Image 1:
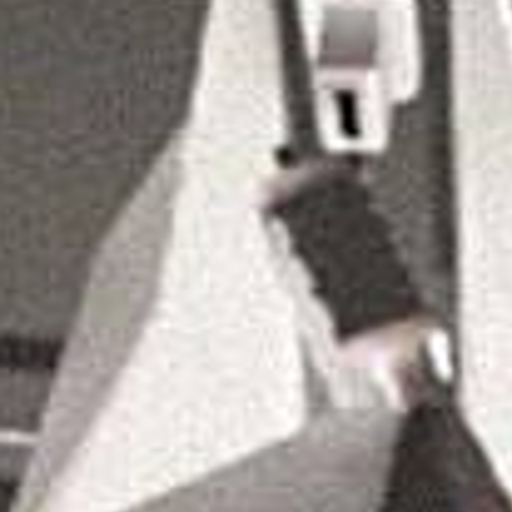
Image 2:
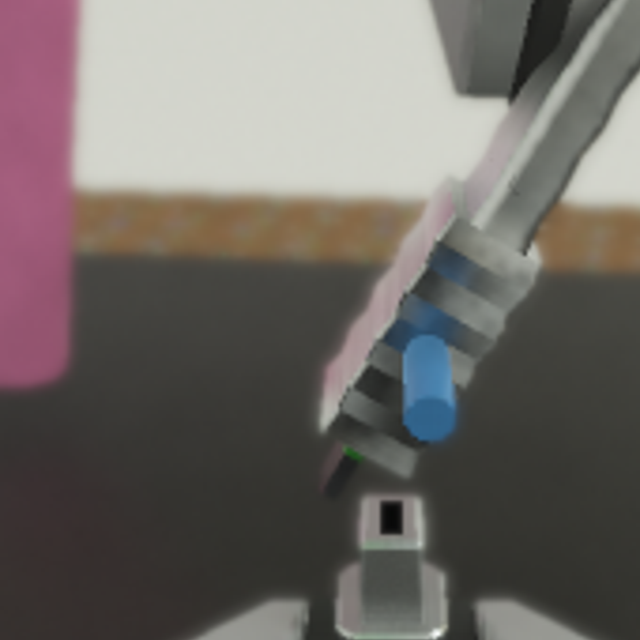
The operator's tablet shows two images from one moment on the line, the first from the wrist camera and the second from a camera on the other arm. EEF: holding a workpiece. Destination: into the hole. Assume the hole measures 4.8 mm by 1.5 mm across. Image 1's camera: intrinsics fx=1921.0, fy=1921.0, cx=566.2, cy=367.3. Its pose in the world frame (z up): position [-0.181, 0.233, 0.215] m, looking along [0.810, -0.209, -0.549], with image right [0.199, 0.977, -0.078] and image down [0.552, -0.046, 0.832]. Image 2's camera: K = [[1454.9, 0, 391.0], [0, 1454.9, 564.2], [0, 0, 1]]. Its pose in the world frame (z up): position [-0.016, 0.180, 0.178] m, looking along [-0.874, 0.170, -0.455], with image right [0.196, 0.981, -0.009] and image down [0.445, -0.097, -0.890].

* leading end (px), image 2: x=329, y=483
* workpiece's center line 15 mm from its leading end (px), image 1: x=379, y=349
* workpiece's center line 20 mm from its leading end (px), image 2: x=505, y=197
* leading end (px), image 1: x=282, y=166
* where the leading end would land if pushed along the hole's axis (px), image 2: x=329, y=528
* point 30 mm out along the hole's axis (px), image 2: x=391, y=7
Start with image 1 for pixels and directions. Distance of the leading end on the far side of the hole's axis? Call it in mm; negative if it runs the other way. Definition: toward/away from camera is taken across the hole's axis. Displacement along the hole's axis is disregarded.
+2
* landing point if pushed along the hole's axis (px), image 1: x=289, y=128
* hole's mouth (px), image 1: x=348, y=115
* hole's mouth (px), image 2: x=391, y=517
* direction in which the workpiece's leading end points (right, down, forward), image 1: [-0.44, -0.75, 0.49]
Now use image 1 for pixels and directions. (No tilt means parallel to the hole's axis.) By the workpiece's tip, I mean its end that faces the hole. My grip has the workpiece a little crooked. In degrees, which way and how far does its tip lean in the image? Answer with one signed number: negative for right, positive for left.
29°
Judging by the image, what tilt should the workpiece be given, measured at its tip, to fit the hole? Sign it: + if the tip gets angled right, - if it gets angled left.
29°
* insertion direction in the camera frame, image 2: [0.00, 0.89, 0.45]
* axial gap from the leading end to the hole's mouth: 3 mm
